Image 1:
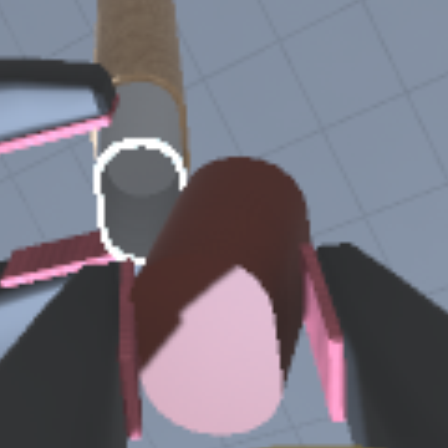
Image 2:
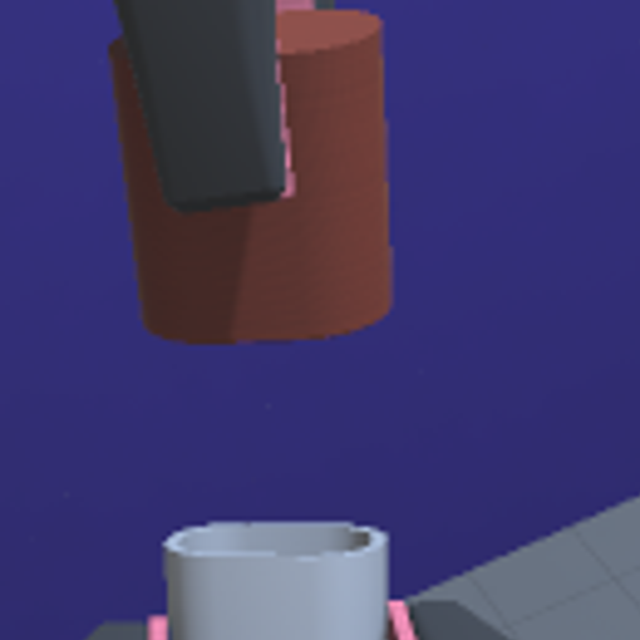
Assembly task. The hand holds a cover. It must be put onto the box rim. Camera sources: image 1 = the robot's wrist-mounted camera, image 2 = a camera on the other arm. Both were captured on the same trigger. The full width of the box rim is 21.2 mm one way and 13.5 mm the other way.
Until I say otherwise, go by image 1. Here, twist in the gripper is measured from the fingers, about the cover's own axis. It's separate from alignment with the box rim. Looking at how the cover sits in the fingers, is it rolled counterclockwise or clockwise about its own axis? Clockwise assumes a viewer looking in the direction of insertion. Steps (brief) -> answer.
Across its leading end, its midline runs from (185,241) to (311,239)
Square in the fingers, that would run from (185,237) to (311,243)
So it's rolled about 4° counterclockwise
Answer: counterclockwise

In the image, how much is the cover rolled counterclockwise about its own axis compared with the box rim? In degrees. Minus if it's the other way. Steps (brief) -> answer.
Across its leading end, its midline runs from (185,241) to (311,239)
Matched to the box rim, that would run from (185,237) to (311,243)
So it's rolled about 4° counterclockwise
Answer: 4

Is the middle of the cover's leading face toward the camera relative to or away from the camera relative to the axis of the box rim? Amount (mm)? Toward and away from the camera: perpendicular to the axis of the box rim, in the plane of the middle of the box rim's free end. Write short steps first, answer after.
Image 1: leading end at (247,240), box rim at (142,203)
Image 2: leading end at (266,309), box rim at (275,539)
Let g be the gap along the axis, d the offset away from image 1's camera, and s the offset to the right in image 1
s ≈ 14.5 mm
In image 1 it looks 5.4 mm out along the axis: 0.44 g + 0.89 d - 0.08 s = 5.4
In image 2 it looks 23.1 mm out along the axis: 0.97 g - 0.04 d + 0.23 s = 23.1
Solving: g = 20.3 mm, d = -2.6 mm
Answer: toward, 2.6 mm

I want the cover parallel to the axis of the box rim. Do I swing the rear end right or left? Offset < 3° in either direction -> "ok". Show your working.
Leading end at (247,240)
20 mm back along its center line: (217,317)
If it were straight, that would be at (261,317)
The difference has a component of 44.1 px left
At about 8.19 px/mm, that's 44.1 / 8.19 = 5.4 mm
Its rear end leans asin(5.4 / 20) = 16° that way, so its leading end points right
Answer: right
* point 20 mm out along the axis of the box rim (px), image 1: (143,267)
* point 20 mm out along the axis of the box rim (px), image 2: (268,328)
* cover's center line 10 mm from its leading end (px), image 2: (258,212)
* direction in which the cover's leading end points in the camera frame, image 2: [0.10, 0.84, 0.53]
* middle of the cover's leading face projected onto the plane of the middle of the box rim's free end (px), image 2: (272,507)
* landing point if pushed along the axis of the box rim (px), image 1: (236,177)

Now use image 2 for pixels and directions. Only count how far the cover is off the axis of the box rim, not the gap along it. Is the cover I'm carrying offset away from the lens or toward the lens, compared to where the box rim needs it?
It's offset away from the lens.

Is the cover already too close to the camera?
No
